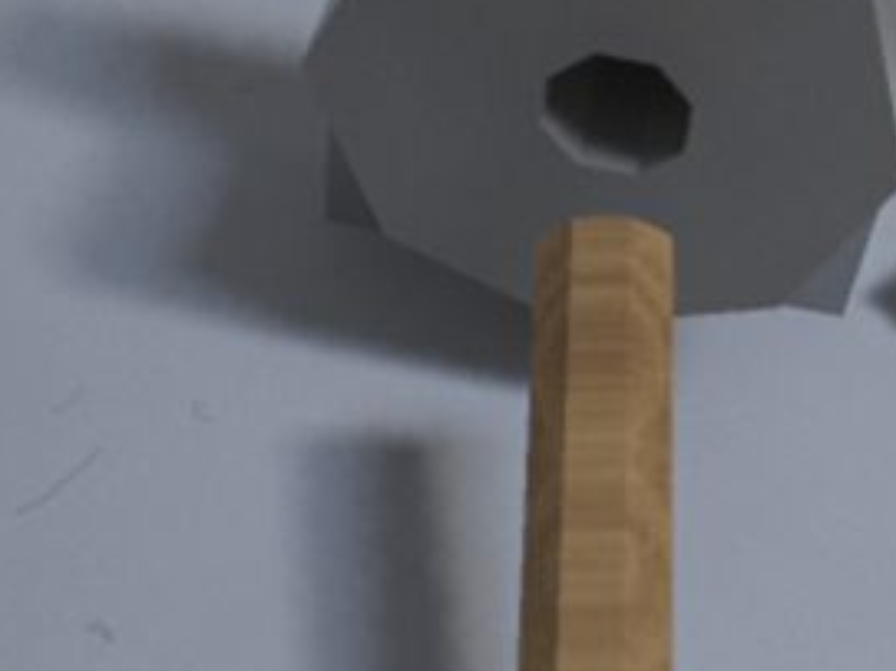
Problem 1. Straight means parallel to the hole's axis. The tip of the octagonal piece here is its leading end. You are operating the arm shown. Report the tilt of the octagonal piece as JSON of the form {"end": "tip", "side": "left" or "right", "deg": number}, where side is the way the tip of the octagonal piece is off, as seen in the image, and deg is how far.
{"end": "tip", "side": "left", "deg": 8}
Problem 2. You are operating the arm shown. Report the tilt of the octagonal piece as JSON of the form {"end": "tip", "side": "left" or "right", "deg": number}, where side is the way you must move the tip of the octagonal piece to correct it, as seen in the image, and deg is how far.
{"end": "tip", "side": "right", "deg": 8}
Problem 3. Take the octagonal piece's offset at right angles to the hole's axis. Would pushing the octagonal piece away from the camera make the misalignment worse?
Yes
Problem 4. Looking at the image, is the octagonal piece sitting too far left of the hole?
No
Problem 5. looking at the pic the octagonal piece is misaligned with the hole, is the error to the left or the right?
to the right
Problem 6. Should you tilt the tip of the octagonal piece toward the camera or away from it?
away
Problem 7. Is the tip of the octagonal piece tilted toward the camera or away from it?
toward
